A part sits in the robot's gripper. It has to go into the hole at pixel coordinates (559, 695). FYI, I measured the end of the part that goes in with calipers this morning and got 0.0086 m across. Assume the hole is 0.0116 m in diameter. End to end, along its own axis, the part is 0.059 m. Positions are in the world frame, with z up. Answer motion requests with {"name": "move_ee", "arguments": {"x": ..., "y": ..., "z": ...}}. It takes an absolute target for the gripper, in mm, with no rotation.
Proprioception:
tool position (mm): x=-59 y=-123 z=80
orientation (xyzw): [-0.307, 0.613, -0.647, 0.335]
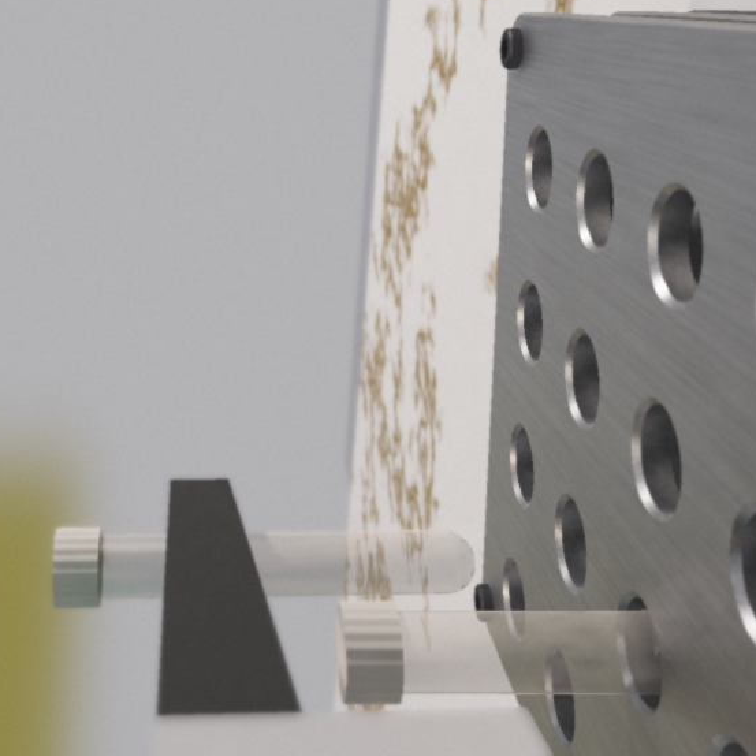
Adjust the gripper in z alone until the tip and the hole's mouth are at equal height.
{"name": "move_ee", "arguments": {"x": -59, "y": -123, "z": 69}}

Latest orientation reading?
[-0.307, 0.613, -0.647, 0.335]
